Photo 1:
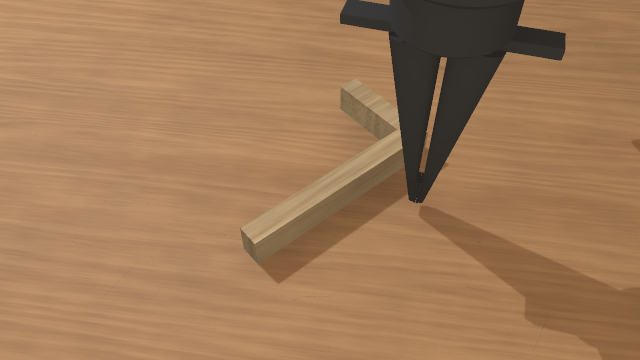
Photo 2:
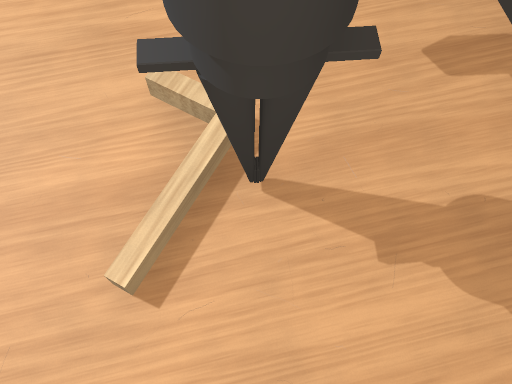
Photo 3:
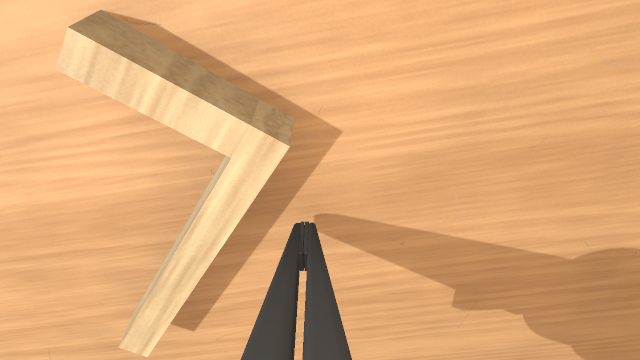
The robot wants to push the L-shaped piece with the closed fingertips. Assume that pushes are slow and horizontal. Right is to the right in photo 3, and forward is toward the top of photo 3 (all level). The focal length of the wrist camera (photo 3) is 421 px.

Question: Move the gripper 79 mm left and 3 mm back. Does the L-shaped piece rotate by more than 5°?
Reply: Yes.

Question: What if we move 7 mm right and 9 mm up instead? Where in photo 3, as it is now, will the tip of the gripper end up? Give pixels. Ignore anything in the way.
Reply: [323, 244]

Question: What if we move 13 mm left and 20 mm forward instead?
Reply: [269, 189]
